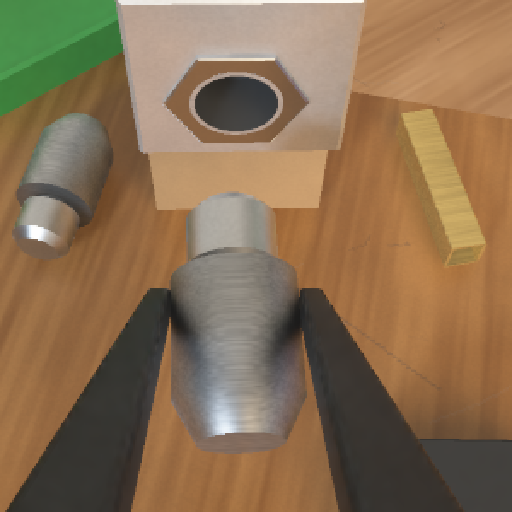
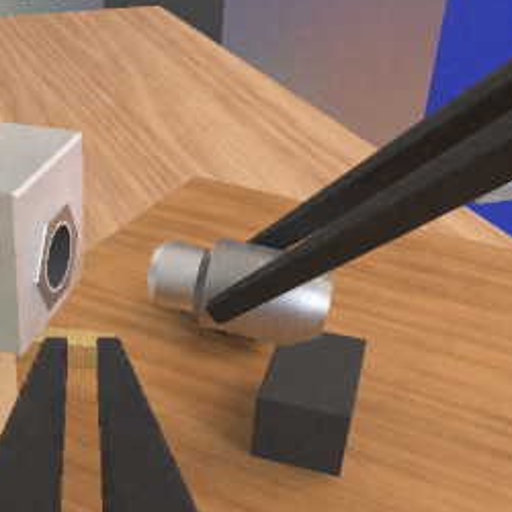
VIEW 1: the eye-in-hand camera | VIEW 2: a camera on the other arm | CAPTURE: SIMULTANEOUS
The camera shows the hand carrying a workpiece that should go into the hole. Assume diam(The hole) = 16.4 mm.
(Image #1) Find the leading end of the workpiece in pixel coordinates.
[230, 207]
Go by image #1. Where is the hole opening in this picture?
[236, 104]
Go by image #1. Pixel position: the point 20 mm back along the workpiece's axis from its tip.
[235, 313]
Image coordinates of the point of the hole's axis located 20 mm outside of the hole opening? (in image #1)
[237, 189]
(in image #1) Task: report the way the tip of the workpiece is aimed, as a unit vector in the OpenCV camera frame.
[-0.04, -0.89, 0.45]
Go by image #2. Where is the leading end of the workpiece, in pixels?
[153, 269]
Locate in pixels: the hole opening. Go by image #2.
[59, 256]
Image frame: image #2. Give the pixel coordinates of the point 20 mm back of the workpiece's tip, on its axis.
[234, 287]
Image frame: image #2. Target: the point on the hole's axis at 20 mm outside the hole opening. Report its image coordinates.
[134, 269]
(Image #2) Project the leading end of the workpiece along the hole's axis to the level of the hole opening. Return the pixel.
[56, 253]
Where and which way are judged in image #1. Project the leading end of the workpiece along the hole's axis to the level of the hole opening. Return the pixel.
[229, 99]
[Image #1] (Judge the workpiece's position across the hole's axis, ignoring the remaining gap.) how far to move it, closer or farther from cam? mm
farther, 1.6 mm
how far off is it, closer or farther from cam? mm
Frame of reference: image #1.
closer, 1.6 mm
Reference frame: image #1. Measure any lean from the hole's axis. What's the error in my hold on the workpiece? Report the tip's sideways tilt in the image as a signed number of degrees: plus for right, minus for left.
-2°
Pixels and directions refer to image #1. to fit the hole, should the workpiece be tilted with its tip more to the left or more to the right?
right
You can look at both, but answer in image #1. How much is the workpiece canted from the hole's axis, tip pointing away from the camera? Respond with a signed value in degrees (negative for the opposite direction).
-5
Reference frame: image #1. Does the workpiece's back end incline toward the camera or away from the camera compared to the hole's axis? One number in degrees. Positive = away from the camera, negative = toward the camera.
5
